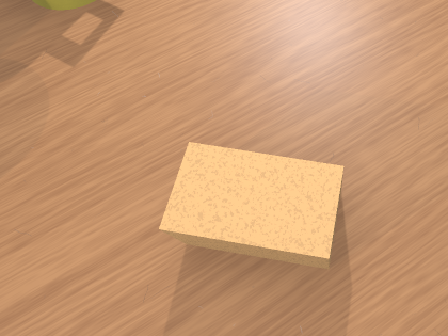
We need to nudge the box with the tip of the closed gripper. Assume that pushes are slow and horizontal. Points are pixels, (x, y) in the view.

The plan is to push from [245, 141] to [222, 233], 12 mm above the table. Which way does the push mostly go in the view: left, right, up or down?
down

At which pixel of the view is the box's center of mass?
[260, 207]

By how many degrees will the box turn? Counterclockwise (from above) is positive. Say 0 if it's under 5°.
25
